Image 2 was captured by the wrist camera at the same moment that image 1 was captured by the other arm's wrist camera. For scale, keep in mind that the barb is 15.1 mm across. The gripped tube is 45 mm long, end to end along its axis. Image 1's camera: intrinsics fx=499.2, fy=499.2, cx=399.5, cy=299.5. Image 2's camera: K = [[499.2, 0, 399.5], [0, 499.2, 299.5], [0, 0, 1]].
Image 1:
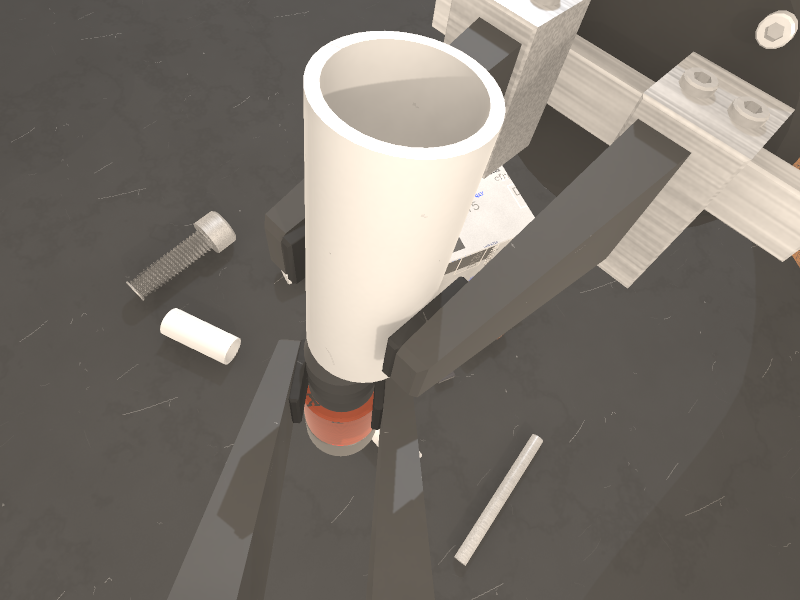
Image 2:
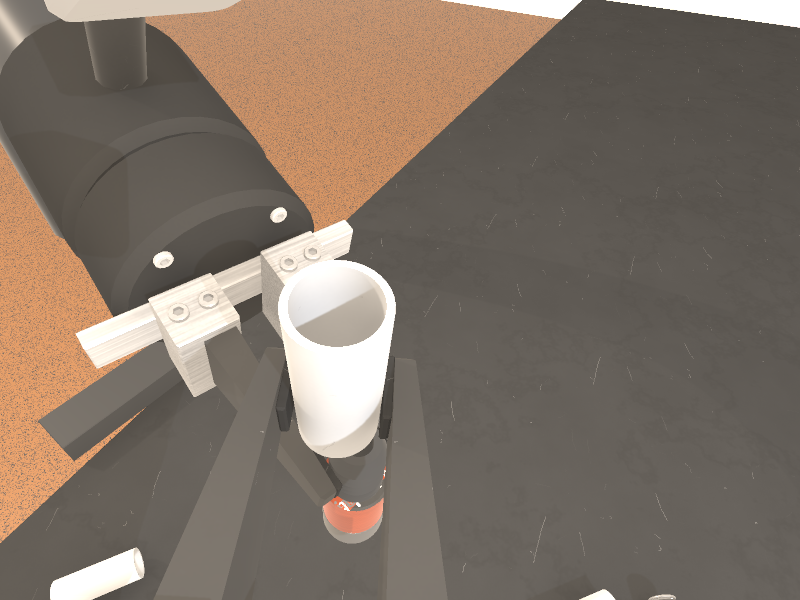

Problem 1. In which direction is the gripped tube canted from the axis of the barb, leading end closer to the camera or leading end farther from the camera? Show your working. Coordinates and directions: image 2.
Leading end at (338, 419)
30 mm back along its center line: (338, 353)
If it were straight, that would be at (339, 343)
The difference has a component of 9.3 px closer to the camera
At about 4.56 px/mm, that's 9.3 / 4.56 = 2.0 mm
Its back end leans asin(2.0 / 30) = 4° that way, so its leading end points farther from the camera
=> Farther
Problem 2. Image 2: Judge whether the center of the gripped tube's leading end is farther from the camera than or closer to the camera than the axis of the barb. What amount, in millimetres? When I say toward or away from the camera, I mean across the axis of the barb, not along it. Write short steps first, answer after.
Image 2: leading end at (338, 419), barb at (358, 442)
Image 1: leading end at (362, 331), barb at (342, 337)
Let g be the gap along the axis, d the offset away from image 2's camera, and s the offset to the right in image 2
s ≈ -5.1 mm
In image 2 it looks 4.8 mm out along the axis: 0.41 g + 0.91 d + 0.04 s = 4.8
In image 1 it looks 1.0 mm out along the axis: 0.43 g - 0.65 d + 0.63 s = 1.0
Solving: g = 10.8 mm, d = 0.6 mm
=> Farther, 0.6 mm
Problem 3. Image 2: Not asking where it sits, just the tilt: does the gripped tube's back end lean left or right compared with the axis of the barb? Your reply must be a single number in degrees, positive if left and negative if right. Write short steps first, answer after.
Leading end at (338, 419)
30 mm back along its center line: (338, 353)
If it were straight, that would be at (339, 343)
The difference has a component of 0.5 px left
At about 5.53 px/mm, that's 0.5 / 5.53 = 0.1 mm
Its back end leans asin(0.1 / 30) = 0° that way
=> 0
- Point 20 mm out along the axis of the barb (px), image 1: (343, 281)
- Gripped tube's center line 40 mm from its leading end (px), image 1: (398, 135)
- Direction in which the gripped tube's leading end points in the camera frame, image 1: [-0.15, 0.54, 0.83]
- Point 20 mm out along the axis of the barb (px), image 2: (362, 402)
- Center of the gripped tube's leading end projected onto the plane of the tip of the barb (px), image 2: (338, 439)
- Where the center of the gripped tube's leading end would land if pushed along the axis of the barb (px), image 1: (360, 357)
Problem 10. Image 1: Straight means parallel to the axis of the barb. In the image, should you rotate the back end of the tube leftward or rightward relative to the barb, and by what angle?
Leftward, 3°
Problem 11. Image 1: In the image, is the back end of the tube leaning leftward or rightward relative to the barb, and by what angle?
Rightward, 3°
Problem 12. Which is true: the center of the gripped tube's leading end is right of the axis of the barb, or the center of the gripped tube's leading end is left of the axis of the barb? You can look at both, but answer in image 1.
Right
